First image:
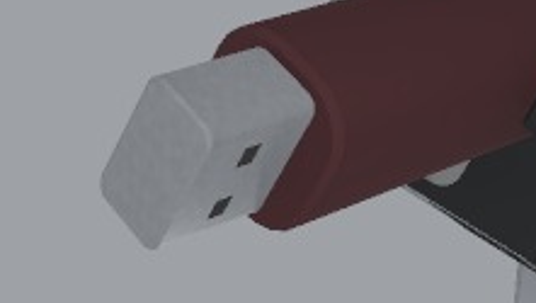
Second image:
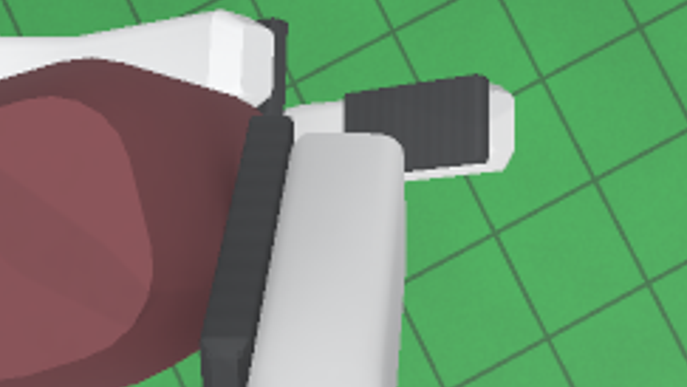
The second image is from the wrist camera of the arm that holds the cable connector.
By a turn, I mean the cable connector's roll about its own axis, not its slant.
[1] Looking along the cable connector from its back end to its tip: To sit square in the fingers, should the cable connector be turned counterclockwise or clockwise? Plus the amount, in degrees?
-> 16.7 degrees clockwise

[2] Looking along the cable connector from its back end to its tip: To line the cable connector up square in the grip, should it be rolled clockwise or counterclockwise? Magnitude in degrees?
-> 16.7 degrees clockwise

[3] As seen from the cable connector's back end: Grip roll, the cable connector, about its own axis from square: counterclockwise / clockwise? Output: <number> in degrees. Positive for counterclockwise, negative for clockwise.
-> 16.7

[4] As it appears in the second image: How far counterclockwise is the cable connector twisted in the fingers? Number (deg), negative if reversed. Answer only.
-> 16.7
